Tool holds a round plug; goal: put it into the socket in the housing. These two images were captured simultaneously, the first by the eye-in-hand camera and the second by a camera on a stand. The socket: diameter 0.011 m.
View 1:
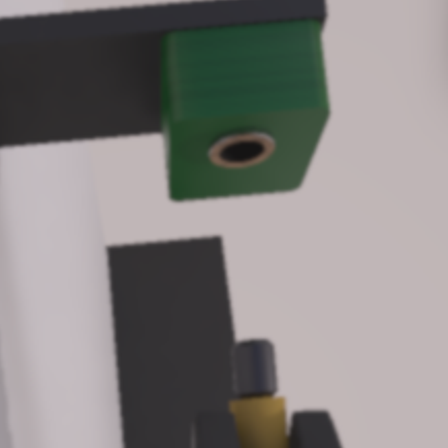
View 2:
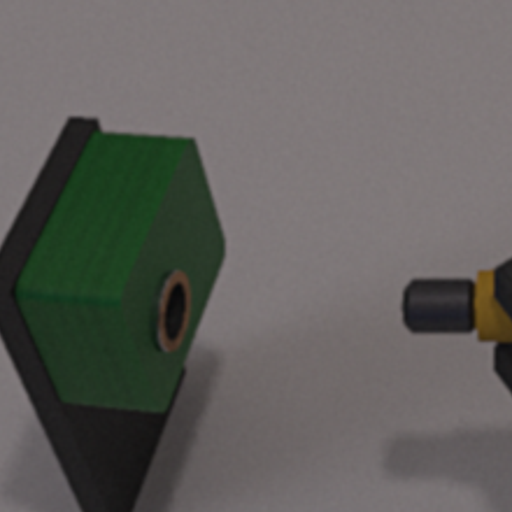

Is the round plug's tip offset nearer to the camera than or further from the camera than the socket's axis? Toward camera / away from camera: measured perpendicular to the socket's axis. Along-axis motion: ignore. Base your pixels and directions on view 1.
Further
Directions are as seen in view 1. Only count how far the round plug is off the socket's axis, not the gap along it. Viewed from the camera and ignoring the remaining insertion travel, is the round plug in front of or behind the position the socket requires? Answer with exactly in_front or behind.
behind
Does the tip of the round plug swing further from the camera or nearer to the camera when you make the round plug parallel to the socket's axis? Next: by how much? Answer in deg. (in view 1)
7° further
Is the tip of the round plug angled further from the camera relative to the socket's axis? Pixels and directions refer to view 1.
No
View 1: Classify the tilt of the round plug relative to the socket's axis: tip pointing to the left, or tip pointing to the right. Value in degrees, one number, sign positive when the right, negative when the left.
1
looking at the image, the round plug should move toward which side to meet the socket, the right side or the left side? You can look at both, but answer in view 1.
the right side
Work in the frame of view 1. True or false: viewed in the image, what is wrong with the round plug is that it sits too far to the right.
False
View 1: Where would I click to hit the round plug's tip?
(252, 340)
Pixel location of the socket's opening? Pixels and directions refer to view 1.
(242, 151)
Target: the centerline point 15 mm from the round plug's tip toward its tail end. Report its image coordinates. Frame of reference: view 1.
(257, 403)
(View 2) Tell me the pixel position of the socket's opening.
(175, 311)
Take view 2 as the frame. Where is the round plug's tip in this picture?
(404, 306)
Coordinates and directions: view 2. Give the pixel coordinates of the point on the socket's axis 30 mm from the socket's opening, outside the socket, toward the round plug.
(328, 325)
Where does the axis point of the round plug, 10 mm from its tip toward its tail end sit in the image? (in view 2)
(457, 305)
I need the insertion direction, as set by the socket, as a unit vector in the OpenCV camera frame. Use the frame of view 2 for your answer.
[-0.98, -0.05, 0.19]
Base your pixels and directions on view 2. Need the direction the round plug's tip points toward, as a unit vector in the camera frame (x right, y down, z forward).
[-1.00, 0.03, 0.09]
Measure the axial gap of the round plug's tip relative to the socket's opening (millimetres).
43.0
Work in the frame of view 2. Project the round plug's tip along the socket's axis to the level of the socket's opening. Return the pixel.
(188, 287)
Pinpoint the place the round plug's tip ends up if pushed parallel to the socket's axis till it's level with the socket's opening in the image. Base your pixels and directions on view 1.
(233, 166)
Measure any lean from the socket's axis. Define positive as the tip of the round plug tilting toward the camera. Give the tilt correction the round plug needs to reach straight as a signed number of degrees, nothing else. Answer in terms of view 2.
-4
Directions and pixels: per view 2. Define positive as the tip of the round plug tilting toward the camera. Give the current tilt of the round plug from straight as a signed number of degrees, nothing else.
4
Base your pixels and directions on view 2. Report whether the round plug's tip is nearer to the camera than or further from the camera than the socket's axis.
Further
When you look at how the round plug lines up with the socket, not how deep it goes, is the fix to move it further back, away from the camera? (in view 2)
No
